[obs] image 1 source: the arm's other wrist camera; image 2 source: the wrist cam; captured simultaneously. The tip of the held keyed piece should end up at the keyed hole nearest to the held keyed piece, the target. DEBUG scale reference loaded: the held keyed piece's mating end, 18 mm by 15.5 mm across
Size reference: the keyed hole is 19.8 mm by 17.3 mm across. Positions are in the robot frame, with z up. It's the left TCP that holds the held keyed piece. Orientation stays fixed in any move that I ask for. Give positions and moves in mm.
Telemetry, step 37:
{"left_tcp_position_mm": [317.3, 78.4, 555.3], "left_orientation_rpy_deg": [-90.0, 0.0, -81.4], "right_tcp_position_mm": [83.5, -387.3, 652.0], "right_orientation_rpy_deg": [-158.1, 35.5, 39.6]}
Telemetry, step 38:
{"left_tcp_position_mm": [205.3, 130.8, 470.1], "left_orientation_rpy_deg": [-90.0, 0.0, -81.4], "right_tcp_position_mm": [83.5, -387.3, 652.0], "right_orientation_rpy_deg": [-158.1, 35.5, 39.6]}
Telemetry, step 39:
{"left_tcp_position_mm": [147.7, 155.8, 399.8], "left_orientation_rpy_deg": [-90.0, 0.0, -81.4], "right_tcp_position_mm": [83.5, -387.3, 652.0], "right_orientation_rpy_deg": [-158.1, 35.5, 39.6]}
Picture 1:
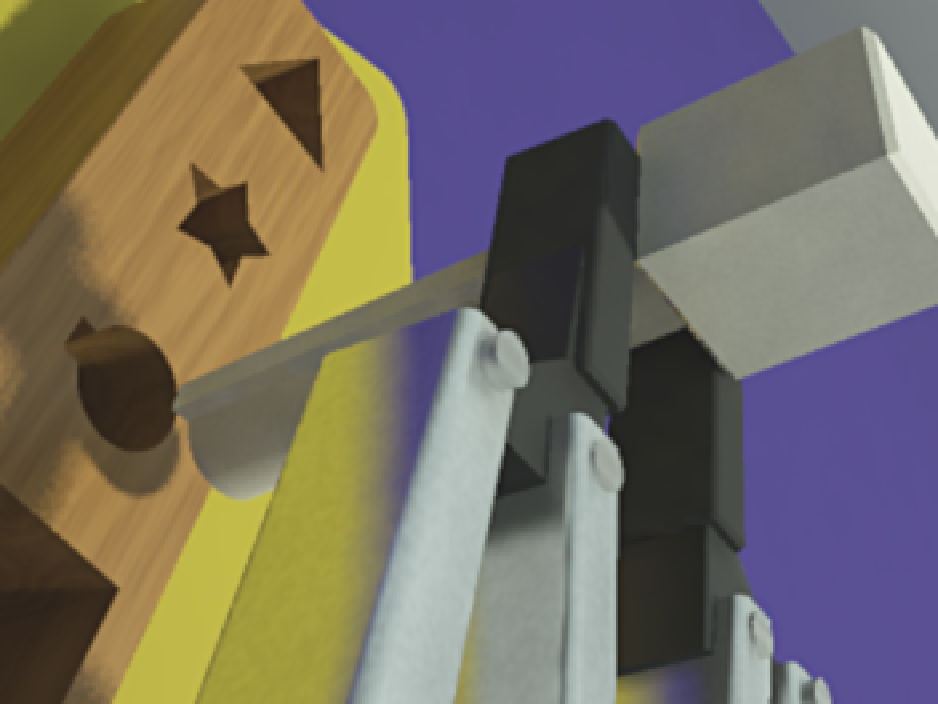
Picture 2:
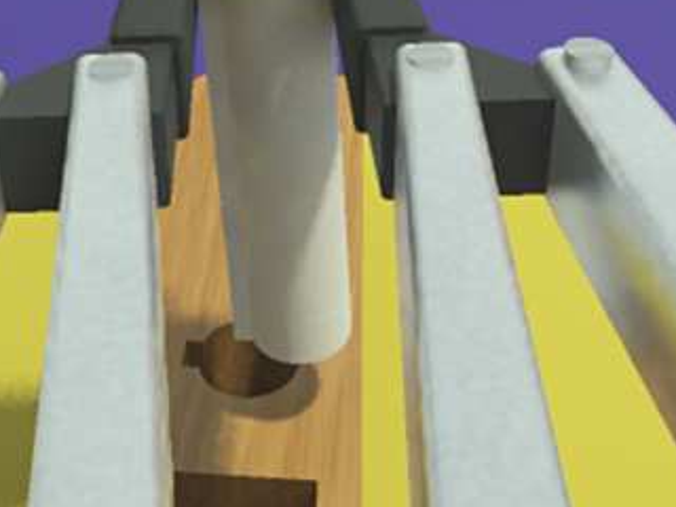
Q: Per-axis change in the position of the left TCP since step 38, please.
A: [-57.6, 25.0, -70.3]
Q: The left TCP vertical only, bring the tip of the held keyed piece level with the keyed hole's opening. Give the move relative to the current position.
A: [0.0, 0.0, -12.1]
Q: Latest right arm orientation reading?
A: [-158.1, 35.5, 39.6]
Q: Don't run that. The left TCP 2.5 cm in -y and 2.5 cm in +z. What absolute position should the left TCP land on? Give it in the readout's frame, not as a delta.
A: [147.7, 130.8, 424.8]
